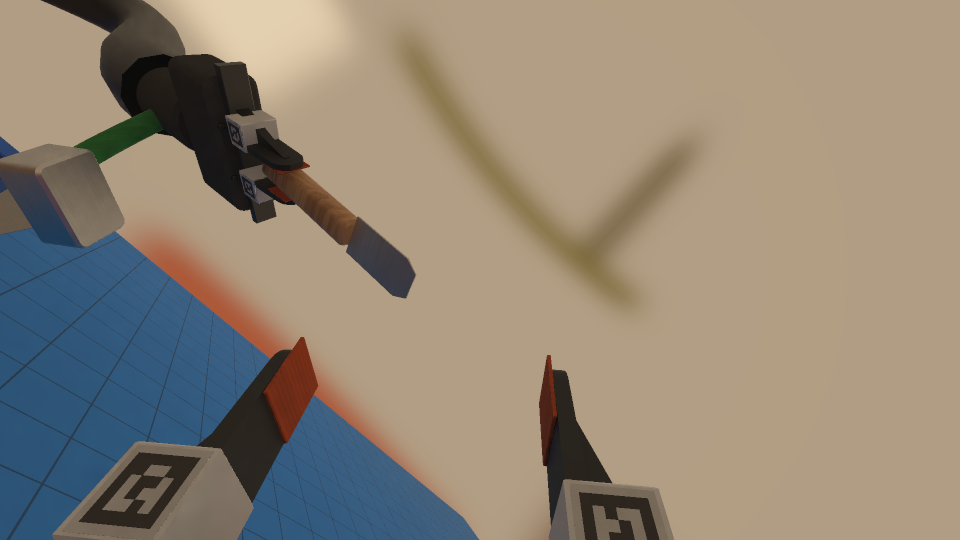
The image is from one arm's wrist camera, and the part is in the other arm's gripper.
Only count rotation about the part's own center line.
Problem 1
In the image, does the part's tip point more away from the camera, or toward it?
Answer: Toward
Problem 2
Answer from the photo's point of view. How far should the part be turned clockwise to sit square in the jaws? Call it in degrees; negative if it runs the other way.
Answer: -20.3
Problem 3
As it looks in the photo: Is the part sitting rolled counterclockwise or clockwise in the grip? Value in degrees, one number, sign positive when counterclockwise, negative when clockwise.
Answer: -20.3
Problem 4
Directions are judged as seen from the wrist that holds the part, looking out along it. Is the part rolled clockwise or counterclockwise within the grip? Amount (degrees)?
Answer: Counterclockwise, 20.3°
